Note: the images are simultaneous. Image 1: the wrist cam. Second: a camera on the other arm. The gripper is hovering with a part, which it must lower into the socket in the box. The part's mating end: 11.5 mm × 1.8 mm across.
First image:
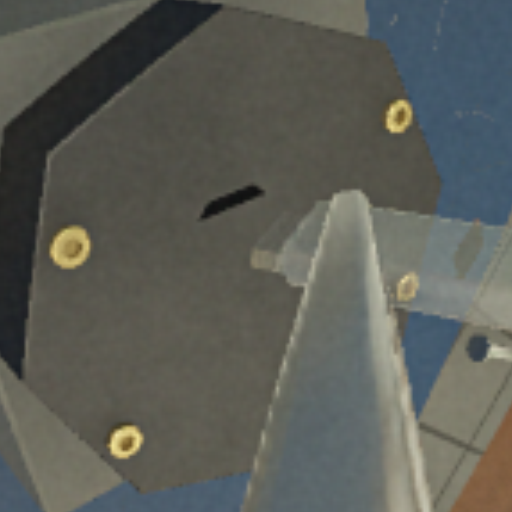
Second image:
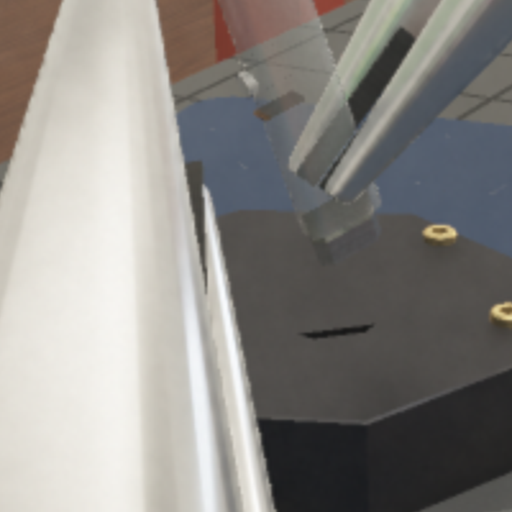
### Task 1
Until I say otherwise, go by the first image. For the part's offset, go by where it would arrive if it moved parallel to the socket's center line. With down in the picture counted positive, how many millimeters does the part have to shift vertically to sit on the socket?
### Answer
-1.9 mm
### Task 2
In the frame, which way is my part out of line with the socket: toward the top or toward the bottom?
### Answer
bottom
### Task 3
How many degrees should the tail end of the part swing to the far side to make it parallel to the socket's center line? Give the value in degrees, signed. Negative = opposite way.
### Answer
-11
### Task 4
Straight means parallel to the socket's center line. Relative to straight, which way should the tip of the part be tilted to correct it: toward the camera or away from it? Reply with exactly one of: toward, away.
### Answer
away
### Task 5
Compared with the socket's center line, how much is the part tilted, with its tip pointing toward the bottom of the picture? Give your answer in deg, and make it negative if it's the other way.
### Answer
13
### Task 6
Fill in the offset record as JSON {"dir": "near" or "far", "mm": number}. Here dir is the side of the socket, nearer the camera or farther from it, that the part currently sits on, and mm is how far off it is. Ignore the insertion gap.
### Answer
{"dir": "near", "mm": 2.2}
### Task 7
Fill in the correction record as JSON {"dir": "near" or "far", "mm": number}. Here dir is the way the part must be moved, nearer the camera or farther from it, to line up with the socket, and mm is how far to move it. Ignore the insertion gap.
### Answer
{"dir": "far", "mm": 2.2}
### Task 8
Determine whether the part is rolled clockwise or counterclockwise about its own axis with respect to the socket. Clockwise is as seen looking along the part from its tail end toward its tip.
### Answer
Counterclockwise
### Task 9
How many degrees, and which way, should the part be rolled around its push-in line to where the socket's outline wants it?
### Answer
14° clockwise.
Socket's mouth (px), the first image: [231, 200]
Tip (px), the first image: [270, 234]
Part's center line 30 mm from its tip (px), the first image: [472, 271]
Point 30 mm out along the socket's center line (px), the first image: [367, 265]
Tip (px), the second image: [354, 250]
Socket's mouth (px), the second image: [338, 332]
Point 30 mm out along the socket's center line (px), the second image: [333, 153]
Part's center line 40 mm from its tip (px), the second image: [274, 24]
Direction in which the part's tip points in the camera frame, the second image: [0.34, 0.84, 0.42]
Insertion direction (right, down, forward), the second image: [0.06, 0.93, 0.36]
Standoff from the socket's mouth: 13.6 mm
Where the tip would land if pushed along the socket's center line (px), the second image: [356, 330]
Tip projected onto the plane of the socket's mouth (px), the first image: [215, 206]
